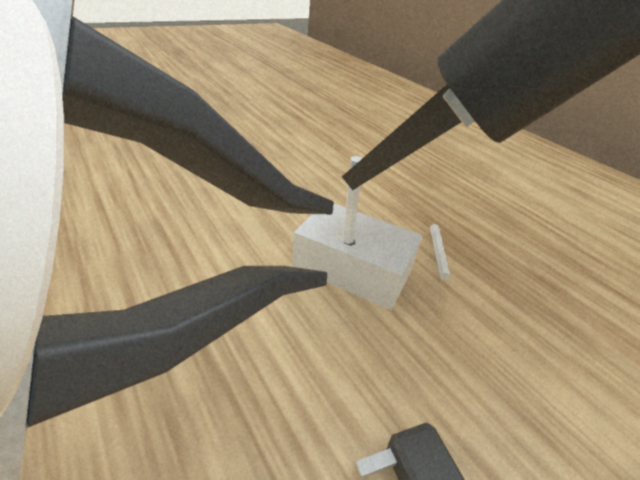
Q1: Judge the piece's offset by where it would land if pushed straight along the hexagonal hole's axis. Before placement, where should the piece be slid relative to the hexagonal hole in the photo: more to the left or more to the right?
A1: It should be slid more to the right.
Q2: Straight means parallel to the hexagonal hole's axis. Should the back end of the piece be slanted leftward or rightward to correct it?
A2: It should be slanted rightward.
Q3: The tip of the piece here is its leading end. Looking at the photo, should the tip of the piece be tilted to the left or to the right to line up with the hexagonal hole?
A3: To the left.
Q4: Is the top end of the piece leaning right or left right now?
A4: Left
